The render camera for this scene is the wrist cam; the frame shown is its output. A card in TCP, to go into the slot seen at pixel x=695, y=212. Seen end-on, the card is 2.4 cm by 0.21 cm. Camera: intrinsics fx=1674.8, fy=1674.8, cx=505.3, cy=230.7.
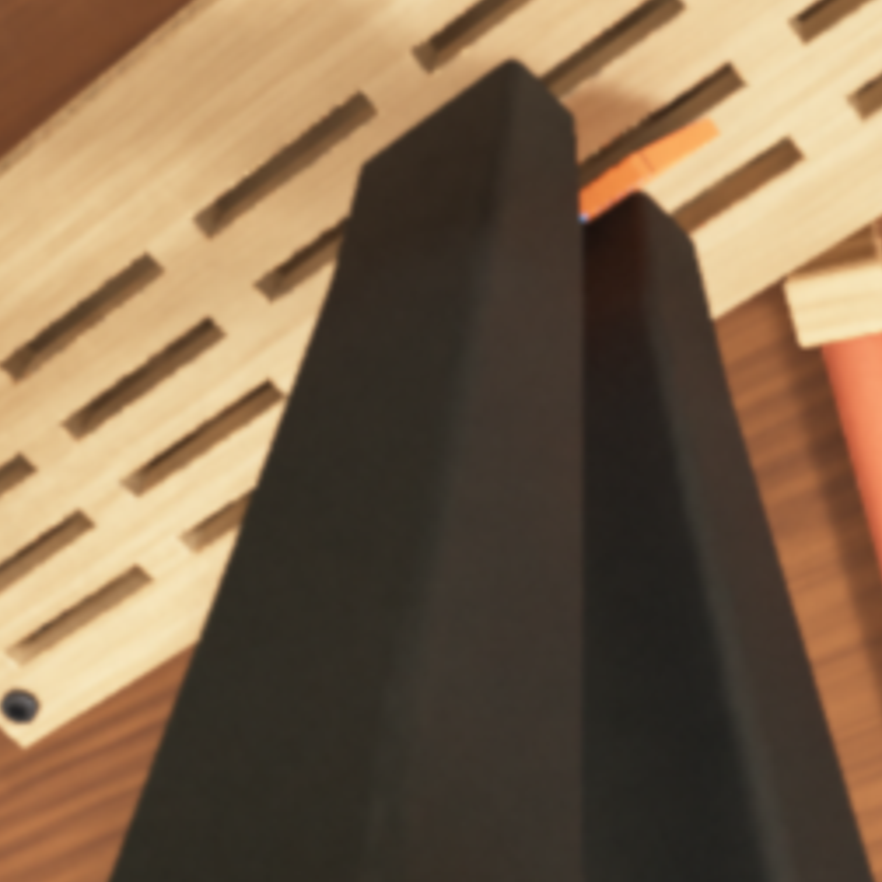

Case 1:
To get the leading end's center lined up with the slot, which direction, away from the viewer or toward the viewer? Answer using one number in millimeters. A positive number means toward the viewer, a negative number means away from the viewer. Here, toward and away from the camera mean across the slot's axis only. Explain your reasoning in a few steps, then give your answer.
Leading end at (619, 190), slot at (695, 212)
Gap along the axis ≈ 2.6 mm
Pushed straight in, it lands at (621, 178)
Its miss has a component of 28.4 px toward the viewer
Scale that way ≈ 8.69 px/mm
Offset = 28.4 / 8.69 = 3.3 mm
Answer: -3.3

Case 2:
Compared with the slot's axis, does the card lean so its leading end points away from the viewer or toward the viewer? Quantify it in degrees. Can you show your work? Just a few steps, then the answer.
Leading end at (619, 190)
10 mm back along its center line: (593, 204)
If it were straight, that would be at (614, 234)
The difference has a component of 25.4 px toward the viewer
At about 9.25 px/mm, that's 25.4 / 9.25 = 2.7 mm
Its tail end leans asin(2.7 / 10) = 16° that way, so its leading end points away from the viewer
Answer: away, 16°

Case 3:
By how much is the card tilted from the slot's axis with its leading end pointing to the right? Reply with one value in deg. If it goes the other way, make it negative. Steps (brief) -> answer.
Leading end at (619, 190)
10 mm back along its center line: (593, 204)
If it were straight, that would be at (614, 234)
The difference has a component of 22.7 px to the left
At about 10.38 px/mm, that's 22.7 / 10.38 = 2.2 mm
Its tail end leans asin(2.2 / 10) = 13° that way, so its leading end points to the right
Answer: 13
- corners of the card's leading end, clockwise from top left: (523, 243), (709, 116), (721, 133), (534, 260)
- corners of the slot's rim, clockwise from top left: (591, 264), (787, 135), (805, 158), (609, 285)
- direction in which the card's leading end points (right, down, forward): [0.32, -0.17, 0.93]
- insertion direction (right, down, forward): [0.11, -0.46, 0.88]
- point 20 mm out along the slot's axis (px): (693, 308)
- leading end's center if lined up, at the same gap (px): (695, 224)
